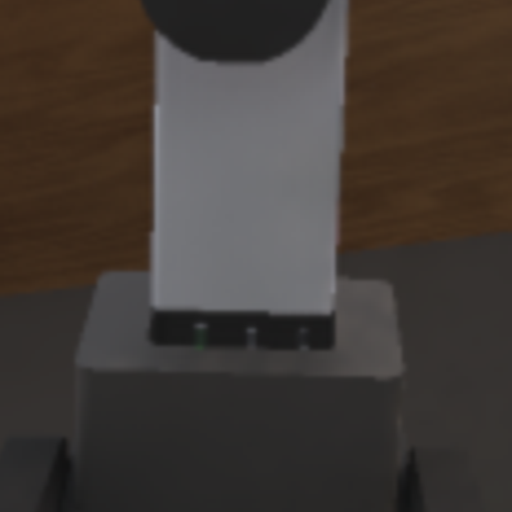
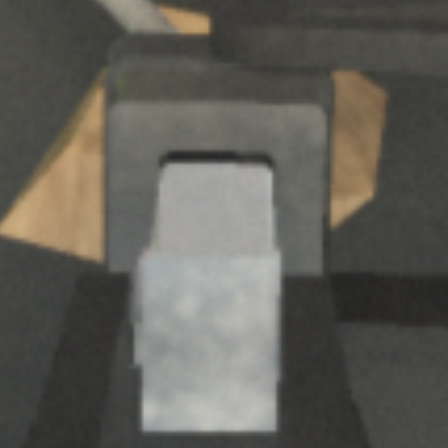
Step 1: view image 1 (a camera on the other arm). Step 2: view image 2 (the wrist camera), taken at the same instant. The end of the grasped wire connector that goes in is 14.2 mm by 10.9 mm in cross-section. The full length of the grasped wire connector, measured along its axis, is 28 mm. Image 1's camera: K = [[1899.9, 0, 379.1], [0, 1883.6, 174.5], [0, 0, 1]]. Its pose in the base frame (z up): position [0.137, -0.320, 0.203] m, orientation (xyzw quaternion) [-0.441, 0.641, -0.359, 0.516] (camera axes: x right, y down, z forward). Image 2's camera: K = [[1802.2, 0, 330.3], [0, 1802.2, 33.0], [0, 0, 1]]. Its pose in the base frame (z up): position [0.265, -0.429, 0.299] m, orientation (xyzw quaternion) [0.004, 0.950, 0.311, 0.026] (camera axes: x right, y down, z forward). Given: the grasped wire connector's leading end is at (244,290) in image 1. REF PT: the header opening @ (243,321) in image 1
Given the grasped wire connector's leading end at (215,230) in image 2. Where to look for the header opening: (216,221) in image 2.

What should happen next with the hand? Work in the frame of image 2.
It's lined up and straight, so slide it straight in.
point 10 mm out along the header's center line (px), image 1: (247,204)
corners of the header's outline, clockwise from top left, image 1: (155,293), (334,298), (337,351), (145,345)
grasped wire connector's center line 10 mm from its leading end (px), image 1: (248,172)
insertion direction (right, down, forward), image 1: [-0.05, 0.96, 0.29]
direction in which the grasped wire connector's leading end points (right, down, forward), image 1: [-0.05, 0.96, 0.29]
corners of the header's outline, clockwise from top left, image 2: (158,150), (275,152), (271,291), (157,290)
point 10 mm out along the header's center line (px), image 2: (214,256)
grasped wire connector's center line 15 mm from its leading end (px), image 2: (213,286)
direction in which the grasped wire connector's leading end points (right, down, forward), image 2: [-0.05, -0.23, 0.97]
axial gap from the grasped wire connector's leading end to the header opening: 2.7 mm
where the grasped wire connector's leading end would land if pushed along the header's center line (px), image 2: (216,221)
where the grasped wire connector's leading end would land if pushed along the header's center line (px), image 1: (243,321)
